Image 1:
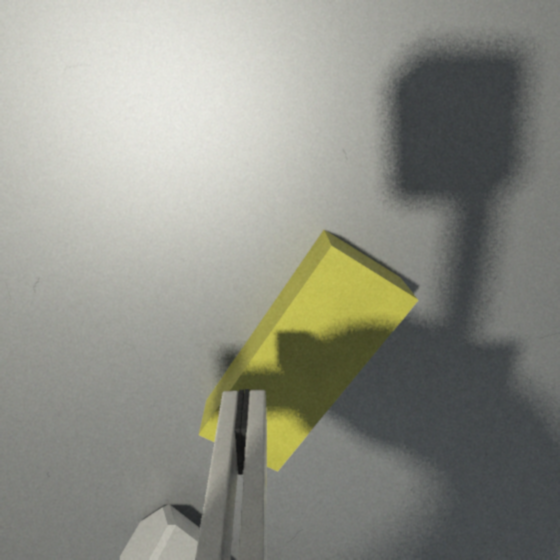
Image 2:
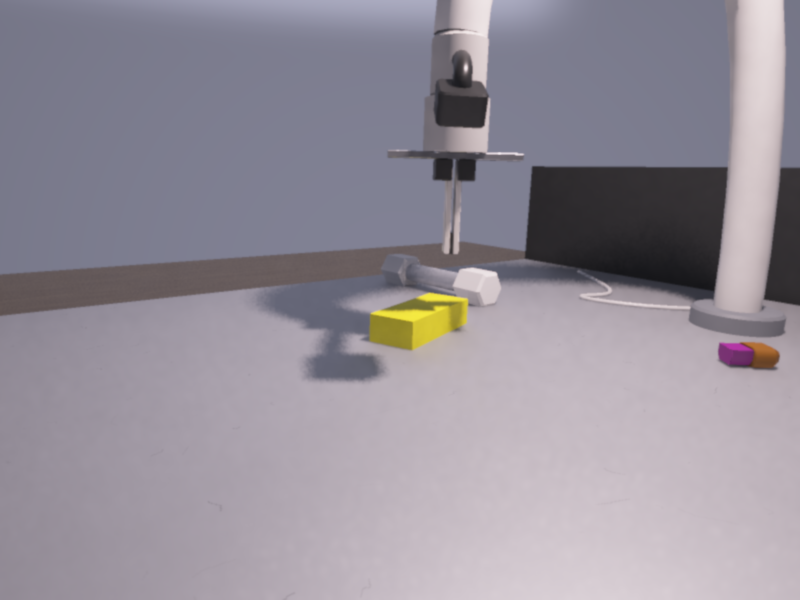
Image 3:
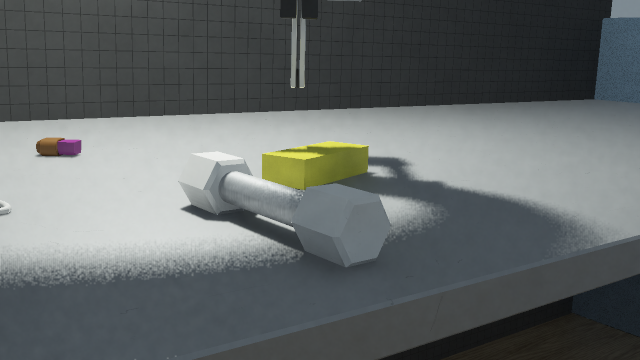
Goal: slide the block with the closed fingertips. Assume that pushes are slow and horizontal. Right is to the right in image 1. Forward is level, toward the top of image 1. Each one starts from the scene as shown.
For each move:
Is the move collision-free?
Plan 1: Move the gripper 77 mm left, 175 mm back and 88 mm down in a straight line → No.
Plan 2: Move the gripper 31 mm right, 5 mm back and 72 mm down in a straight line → No.
